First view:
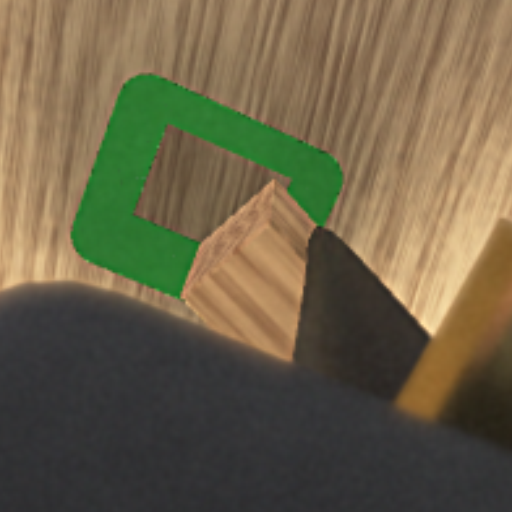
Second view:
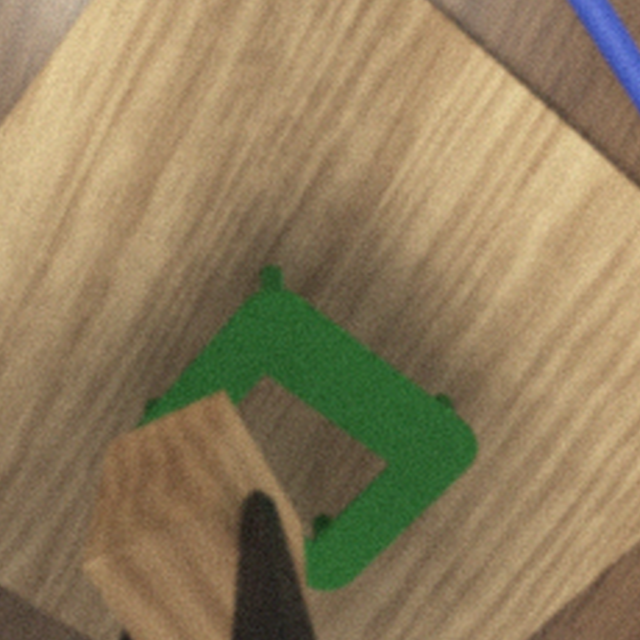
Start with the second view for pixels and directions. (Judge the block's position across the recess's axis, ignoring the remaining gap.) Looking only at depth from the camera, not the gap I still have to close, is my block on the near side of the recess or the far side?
It's on the near side.
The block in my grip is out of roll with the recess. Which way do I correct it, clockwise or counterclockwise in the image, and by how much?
Counterclockwise, by 24.4°.
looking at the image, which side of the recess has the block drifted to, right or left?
left
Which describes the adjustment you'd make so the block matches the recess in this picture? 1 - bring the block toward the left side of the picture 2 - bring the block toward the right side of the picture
2
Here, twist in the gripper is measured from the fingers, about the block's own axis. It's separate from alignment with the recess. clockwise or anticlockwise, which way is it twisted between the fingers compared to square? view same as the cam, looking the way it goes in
clockwise
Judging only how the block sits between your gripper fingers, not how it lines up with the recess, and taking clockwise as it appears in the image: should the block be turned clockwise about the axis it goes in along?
No
